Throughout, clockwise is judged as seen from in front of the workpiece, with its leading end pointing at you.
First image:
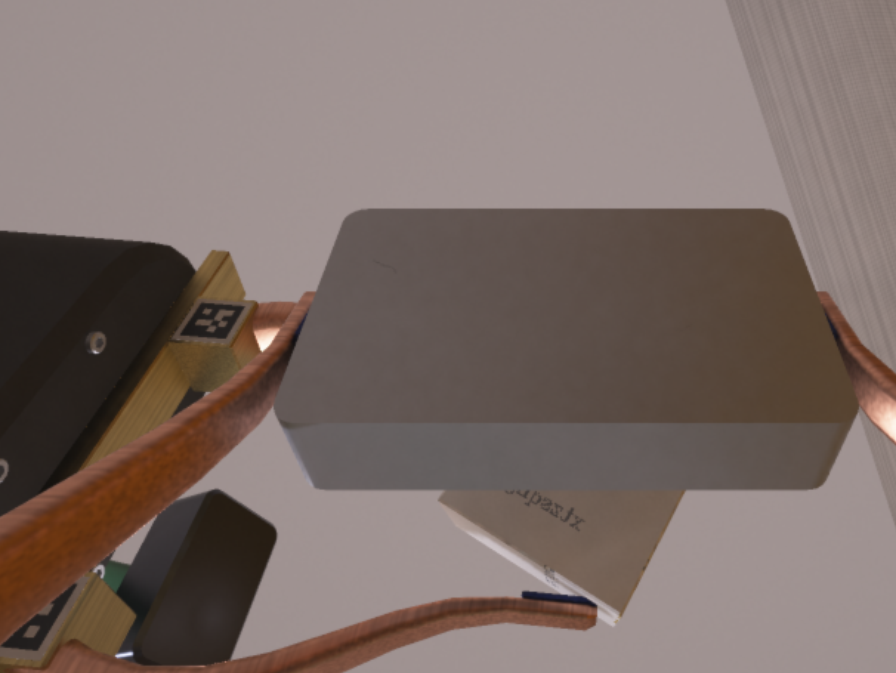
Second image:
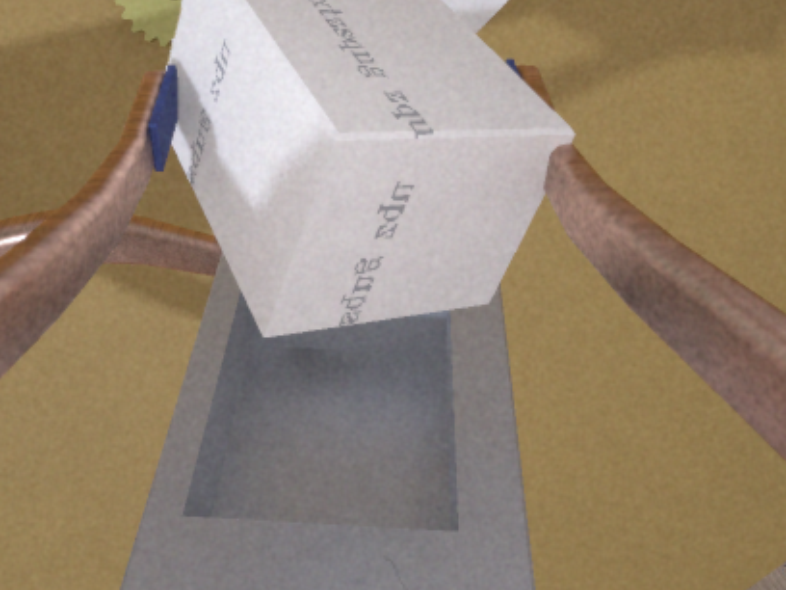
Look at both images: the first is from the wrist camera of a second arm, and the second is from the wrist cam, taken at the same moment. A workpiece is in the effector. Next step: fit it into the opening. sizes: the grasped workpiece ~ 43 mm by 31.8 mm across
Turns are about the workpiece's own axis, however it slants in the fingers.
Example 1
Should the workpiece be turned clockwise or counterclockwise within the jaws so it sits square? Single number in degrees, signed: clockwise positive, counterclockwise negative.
-25.6
